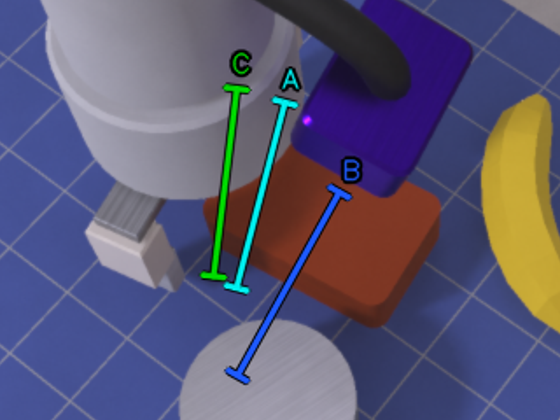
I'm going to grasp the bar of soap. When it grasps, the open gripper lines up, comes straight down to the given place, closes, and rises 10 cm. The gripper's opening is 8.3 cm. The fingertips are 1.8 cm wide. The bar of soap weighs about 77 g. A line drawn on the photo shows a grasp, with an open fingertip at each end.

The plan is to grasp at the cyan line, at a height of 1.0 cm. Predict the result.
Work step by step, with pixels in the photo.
Open fingertips: (236, 287) and (285, 102)
Way in: clear.
The fingers overlap it by 1.4 cm from their tips.
Width at the pads: 5.6 cm
Once gripped, the pads press on it about 10° from head-on.
Weight: about 77 g
Center of mass: (323, 221), 2.9 cm horizontally from the middle of where it's gripped
The pads can hold that.
Answer: It's held firmly, and lifts cleanly.
